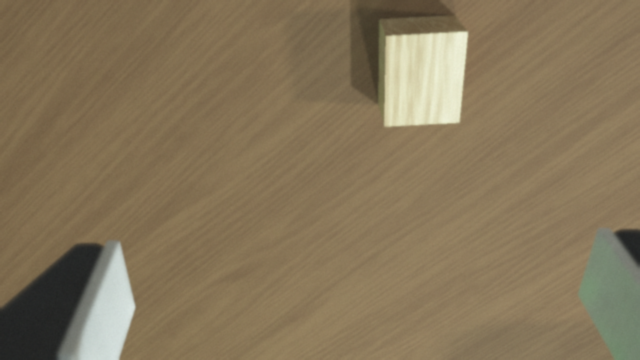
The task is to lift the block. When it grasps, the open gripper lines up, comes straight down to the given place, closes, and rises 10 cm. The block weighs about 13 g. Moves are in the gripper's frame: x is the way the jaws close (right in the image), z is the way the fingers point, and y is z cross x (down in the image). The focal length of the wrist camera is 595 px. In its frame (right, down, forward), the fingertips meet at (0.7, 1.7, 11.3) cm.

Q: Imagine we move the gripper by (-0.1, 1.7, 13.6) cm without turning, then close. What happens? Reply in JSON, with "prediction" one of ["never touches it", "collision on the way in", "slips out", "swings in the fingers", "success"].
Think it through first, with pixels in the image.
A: Open fingertips: (214, 76) and (433, 72)
Their height above the table: 0.6 cm
Way in: a finger hits the block at (443, 66).
Answer: {"prediction": "collision on the way in"}

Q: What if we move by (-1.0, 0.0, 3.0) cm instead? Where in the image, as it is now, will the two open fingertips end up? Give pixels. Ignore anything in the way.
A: (117, 189) and (493, 181)
